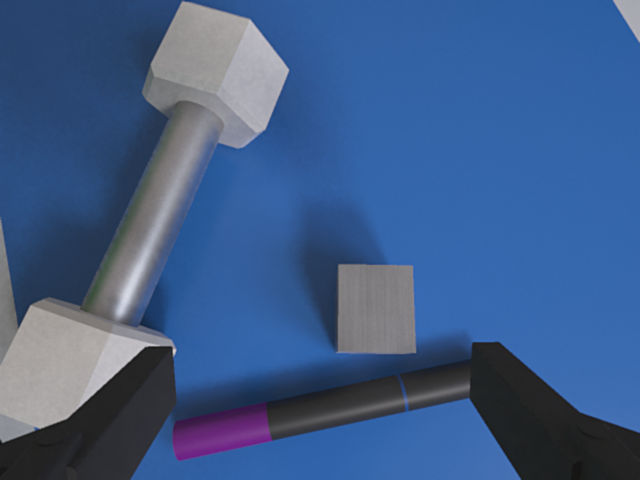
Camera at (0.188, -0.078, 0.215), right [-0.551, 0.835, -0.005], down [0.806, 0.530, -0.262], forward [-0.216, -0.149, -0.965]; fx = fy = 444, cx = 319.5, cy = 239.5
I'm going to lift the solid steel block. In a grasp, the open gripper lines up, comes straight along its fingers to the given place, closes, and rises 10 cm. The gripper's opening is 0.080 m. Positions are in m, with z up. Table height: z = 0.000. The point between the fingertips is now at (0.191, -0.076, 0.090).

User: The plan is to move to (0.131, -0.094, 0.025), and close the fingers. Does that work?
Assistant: No
